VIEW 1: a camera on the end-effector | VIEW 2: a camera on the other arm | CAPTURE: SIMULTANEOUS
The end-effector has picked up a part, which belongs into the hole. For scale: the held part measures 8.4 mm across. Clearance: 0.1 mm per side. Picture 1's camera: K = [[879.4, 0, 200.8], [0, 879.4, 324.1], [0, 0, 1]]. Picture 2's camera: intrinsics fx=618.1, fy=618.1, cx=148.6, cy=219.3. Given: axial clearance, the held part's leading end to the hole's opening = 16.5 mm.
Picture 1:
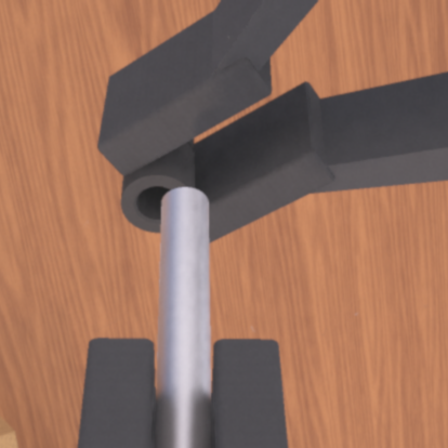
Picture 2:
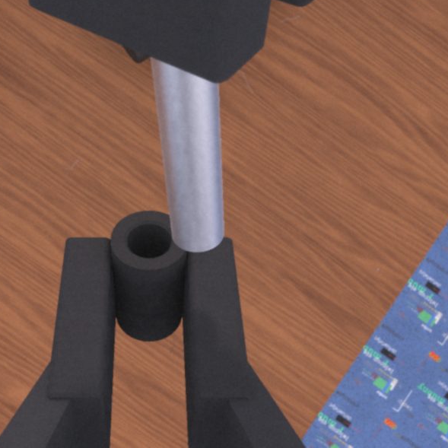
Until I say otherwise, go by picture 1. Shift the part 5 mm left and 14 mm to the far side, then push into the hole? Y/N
No. Tilt the part's back end 7.8° to the near side, pivoting on its tip. Then make that move, and push it straight in.
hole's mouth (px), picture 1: (157, 204)
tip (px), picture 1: (185, 203)
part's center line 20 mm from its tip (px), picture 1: (184, 292)
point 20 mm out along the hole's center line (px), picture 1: (155, 273)
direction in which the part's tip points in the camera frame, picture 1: [0.00, -0.82, 0.58]
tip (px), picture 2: (197, 233)
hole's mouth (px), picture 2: (149, 238)
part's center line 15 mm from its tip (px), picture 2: (192, 159)
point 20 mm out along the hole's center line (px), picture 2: (149, 163)
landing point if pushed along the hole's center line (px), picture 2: (192, 292)
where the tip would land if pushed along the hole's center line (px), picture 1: (185, 149)
